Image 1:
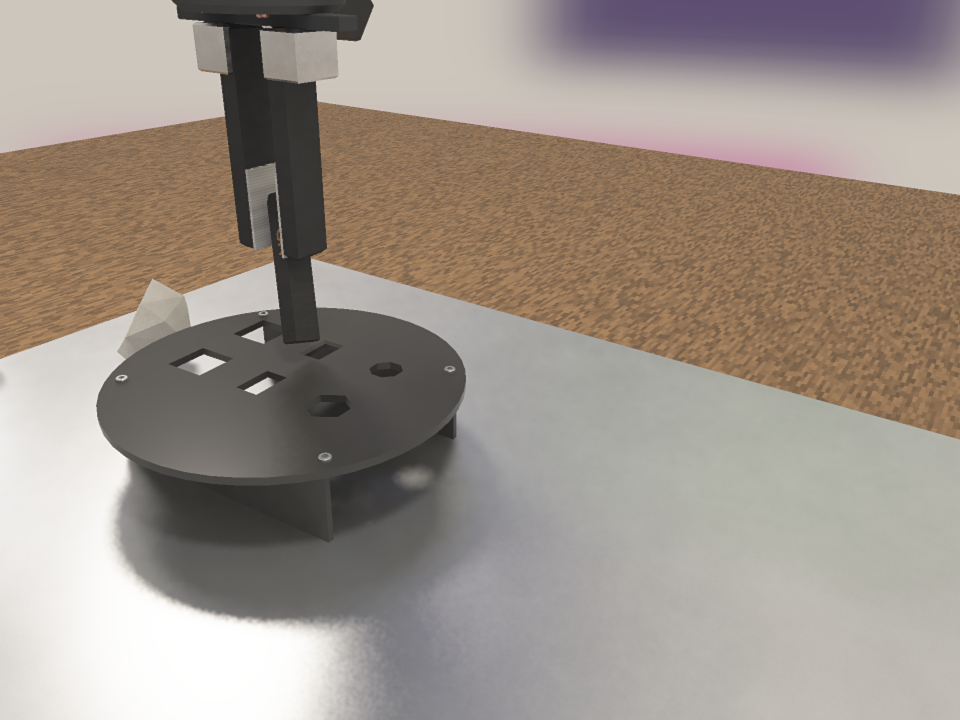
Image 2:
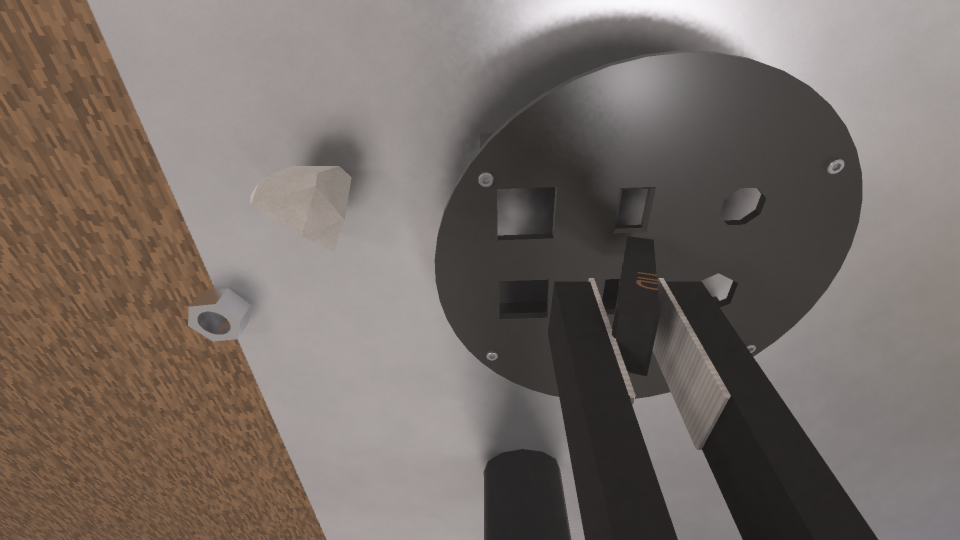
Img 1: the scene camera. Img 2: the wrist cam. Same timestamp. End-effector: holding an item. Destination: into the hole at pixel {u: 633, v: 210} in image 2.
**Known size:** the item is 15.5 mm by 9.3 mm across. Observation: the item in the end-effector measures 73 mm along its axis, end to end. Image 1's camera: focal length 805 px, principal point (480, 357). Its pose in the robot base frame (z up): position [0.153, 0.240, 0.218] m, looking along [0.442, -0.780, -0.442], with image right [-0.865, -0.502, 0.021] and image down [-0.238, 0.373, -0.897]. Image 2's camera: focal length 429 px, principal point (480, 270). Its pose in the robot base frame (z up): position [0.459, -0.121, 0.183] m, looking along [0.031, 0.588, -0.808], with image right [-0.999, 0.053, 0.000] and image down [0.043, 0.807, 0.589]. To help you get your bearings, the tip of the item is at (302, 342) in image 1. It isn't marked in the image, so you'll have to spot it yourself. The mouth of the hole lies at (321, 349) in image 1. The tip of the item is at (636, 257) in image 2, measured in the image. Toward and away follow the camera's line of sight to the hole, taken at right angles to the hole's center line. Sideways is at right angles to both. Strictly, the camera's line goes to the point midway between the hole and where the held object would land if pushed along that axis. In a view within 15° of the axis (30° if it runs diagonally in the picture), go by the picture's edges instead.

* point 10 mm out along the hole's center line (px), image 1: (320, 331)
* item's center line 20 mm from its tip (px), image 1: (297, 302)
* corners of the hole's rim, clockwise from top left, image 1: (303, 353), (324, 341), (340, 346), (318, 358)
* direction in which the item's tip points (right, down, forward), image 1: [0.11, 0.99, 0.02]
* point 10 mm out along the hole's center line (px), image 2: (641, 224)
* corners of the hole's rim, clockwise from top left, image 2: (623, 191), (651, 190), (643, 229), (616, 230)
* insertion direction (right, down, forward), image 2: [0.00, -0.59, 0.81]
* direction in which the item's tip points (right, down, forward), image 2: [0.34, -0.30, 0.89]
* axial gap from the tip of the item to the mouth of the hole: 9.8 mm
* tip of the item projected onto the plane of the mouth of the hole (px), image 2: (629, 243)
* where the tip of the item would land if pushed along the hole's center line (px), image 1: (303, 360)

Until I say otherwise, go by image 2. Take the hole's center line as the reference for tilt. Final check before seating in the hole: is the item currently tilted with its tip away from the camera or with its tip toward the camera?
It is tilted with its tip 25.5° away from the camera.

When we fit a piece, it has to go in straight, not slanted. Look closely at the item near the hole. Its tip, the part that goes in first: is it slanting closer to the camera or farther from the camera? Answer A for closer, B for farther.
B

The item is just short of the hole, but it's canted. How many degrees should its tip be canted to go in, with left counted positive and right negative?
+6.8°

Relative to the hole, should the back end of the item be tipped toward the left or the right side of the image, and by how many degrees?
Toward the right side, 6.8 degrees

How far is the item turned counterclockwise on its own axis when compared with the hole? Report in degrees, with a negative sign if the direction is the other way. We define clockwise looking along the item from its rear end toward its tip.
-2.3

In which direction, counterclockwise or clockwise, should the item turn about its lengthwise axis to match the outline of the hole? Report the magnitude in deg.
2.3 deg counterclockwise

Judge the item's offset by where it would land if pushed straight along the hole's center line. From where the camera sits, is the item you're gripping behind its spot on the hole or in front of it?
Behind

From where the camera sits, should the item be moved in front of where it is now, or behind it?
in front
